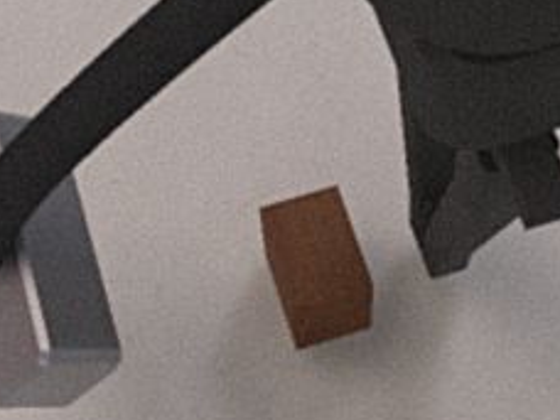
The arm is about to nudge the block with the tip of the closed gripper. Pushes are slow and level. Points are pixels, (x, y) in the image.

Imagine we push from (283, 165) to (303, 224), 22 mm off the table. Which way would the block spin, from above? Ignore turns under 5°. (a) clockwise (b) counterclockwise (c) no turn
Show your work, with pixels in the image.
In the image, it goes mostly down.
The center of mass is at (316, 269). Projected to the push's height, it's at (316, 264).
The push's line passes through the center of mass.
Pushing down, through the center of mass, slides it with almost no turn.
Answer: c
